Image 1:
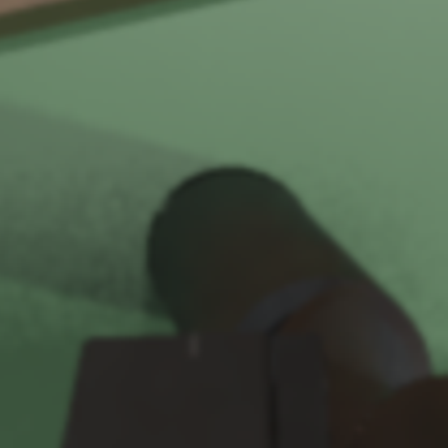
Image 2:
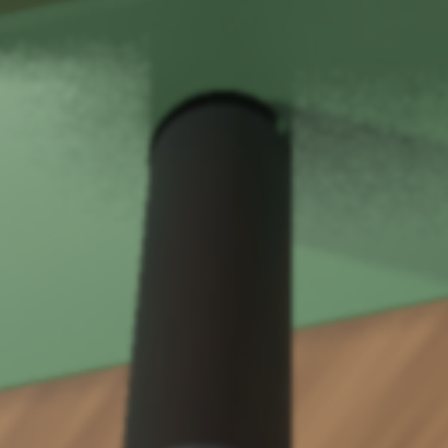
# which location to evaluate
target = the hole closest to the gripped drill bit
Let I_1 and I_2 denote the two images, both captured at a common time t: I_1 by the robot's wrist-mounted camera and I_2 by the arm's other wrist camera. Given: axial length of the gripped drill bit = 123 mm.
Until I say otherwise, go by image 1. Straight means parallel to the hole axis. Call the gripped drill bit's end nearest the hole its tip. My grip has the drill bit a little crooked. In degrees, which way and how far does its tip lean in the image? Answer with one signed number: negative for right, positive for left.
6°
